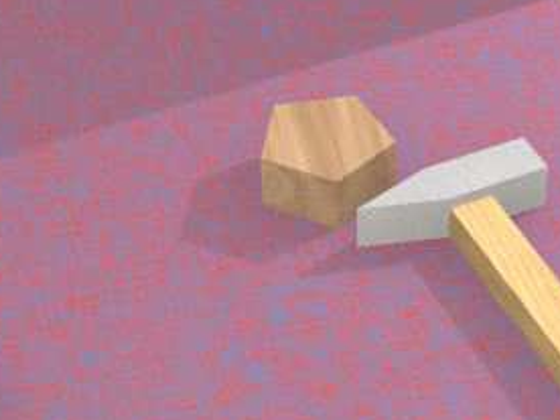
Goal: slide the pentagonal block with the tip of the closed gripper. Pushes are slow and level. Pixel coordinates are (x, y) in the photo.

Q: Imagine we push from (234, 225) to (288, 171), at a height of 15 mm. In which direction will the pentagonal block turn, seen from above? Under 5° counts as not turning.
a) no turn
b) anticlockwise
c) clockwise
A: c
